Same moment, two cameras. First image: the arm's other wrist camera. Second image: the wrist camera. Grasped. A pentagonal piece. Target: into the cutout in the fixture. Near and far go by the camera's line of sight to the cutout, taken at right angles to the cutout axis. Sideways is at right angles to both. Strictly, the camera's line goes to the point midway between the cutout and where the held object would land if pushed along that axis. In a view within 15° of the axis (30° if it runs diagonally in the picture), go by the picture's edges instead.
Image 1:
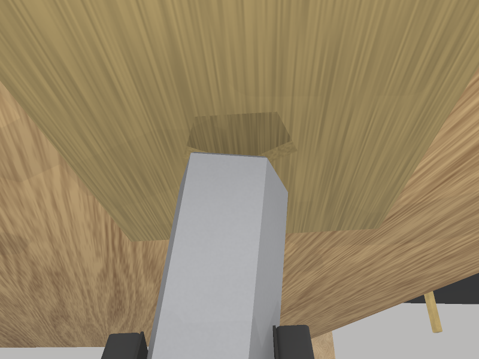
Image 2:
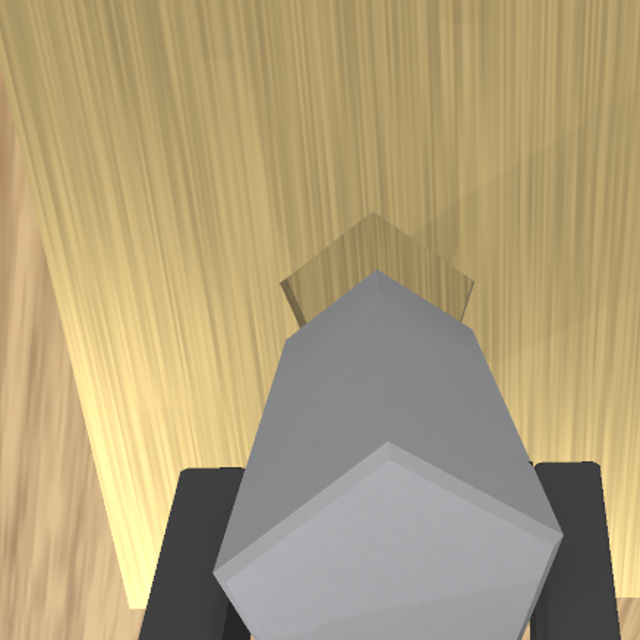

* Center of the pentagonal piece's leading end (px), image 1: (232, 177)
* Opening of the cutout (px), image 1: (239, 144)
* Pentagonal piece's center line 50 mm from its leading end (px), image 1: (210, 347)
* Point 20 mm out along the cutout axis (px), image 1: (241, 198)
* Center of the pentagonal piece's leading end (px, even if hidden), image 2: (382, 360)
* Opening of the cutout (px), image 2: (379, 312)
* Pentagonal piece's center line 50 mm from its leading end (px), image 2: (391, 501)
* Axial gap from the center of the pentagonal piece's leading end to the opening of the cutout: 15.0 mm
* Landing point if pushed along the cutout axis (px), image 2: (391, 335)
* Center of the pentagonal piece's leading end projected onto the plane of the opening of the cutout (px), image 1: (231, 136)
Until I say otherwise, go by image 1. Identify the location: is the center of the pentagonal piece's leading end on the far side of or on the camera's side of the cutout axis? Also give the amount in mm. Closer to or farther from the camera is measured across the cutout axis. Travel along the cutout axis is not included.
Camera's side, 5.0 mm
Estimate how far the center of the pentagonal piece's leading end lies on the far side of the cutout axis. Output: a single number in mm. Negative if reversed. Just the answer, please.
-5.0
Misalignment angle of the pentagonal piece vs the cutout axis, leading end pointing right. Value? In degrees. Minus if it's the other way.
+8
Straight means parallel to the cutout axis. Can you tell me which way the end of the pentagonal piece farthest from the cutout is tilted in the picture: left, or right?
Left
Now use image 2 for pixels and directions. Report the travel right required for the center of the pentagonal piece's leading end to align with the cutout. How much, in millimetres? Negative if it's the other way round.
-4.0
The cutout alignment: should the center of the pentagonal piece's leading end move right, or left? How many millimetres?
Left, 4.0 mm
